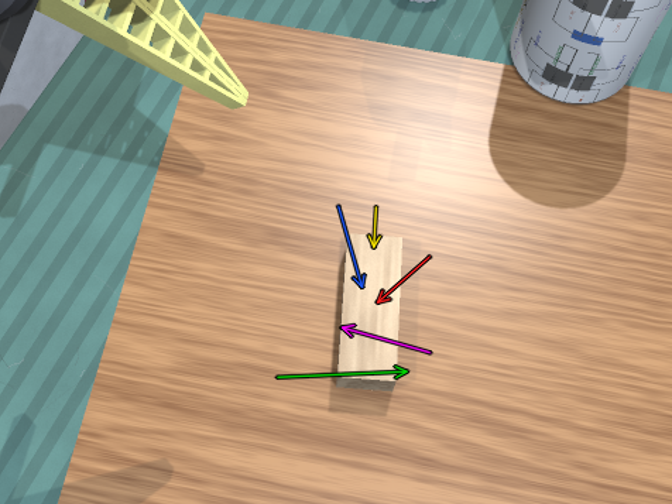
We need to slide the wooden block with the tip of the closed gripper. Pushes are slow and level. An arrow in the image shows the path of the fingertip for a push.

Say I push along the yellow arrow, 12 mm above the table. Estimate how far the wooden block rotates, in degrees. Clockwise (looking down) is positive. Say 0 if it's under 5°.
0
